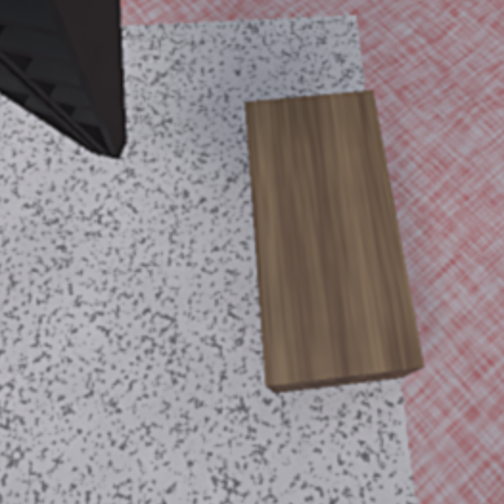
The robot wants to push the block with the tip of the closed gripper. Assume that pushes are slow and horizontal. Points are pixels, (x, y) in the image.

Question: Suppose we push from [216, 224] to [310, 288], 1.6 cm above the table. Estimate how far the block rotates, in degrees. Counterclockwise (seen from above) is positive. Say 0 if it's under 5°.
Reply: 20
